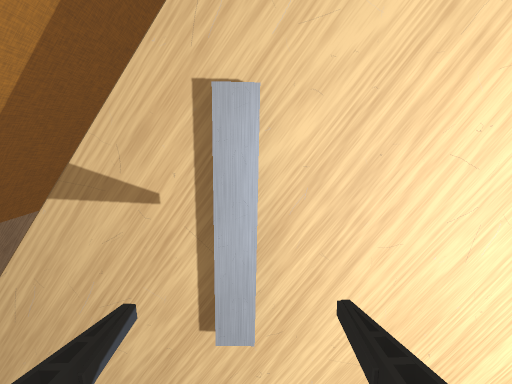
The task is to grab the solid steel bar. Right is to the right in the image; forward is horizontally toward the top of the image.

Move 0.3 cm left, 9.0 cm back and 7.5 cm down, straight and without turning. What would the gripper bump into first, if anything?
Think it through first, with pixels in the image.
Path of the gripper's tip: [236, 309] to [240, 345]
Height above the table: 13.3 cm to 5.8 cm
Nothing is in the way.
Answer: Nothing

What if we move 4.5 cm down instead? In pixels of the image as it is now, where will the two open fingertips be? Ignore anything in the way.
[169, 264] and [314, 262]

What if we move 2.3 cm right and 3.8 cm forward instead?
[180, 234] and [393, 230]

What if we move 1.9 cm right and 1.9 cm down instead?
[188, 287] and [360, 284]

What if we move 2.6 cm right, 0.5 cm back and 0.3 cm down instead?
[195, 315] and [387, 312]

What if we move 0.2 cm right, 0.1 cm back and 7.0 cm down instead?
[183, 249] and [308, 247]

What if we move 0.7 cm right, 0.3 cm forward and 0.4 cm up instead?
[148, 311] and [355, 308]

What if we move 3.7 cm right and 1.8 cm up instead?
[209, 340] and [444, 336]

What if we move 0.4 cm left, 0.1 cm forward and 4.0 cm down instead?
[159, 266] and [308, 264]
